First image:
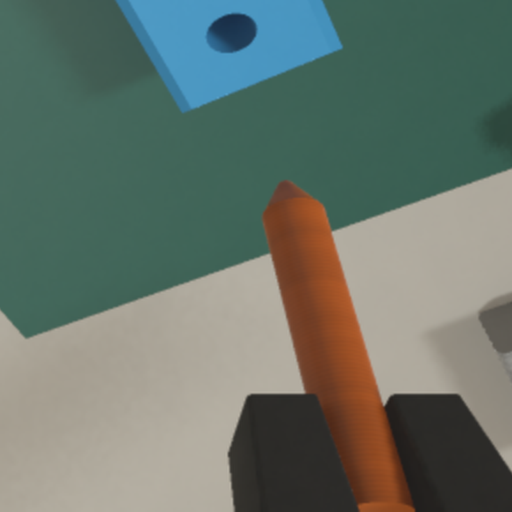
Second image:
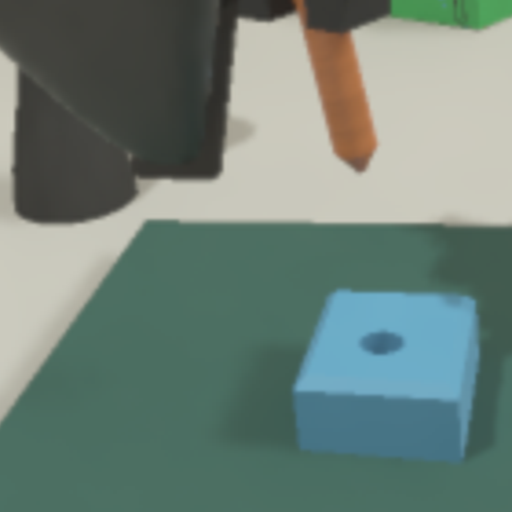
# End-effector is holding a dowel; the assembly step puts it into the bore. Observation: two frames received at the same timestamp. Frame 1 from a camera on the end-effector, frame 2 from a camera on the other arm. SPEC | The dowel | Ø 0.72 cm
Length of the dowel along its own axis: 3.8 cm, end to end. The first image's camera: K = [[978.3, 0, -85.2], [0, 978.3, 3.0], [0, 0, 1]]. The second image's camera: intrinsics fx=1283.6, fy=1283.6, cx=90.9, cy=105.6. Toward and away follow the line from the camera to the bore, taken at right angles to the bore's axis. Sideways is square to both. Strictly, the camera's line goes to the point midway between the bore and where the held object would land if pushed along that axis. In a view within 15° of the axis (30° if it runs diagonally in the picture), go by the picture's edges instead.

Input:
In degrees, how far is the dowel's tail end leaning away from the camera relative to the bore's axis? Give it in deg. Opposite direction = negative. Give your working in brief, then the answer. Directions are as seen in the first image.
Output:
Tip at (284, 184)
30 mm back along its center line: (352, 433)
If it were straight, that would be at (378, 409)
The difference has a component of 20.9 px away from the camera
At about 5.43 px/mm, that's 20.9 / 5.43 = 3.8 mm
Its tail end leans asin(3.8 / 30) = 7° that way, so its tip points towards the camera
=> 7
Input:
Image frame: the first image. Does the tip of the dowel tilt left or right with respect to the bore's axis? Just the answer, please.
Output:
Right
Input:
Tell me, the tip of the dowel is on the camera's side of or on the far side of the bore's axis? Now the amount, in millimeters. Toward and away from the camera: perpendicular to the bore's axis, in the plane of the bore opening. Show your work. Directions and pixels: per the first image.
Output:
The first image: tip at (284, 184), bore at (231, 33)
The second image: tip at (361, 170), bore at (381, 342)
Let g be the gap along the axis, d the offset away from the first image's camera, and s the offset to the right in the first image
s ≈ -1.2 mm
In the first image it looks 19.5 mm out along the axis: 0.66 g + 0.75 d = 19.5
In the second image it looks 27.4 mm out along the axis: 0.87 g - 0.49 d - 0.12 s = 27.4
Solving: g = 30.7 mm, d = -1.0 mm
=> Camera's side, 1.0 mm
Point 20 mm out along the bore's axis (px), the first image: (271, 126)
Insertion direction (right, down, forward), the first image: [0.00, -0.59, 0.81]
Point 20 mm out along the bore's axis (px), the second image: (372, 234)
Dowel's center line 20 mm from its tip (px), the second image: (333, 59)
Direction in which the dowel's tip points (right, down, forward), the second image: [0.29, 0.88, 0.37]
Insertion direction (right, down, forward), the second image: [0.15, 0.94, 0.32]
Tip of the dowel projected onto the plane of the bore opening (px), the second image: (375, 338)
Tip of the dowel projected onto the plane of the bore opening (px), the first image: (221, 31)
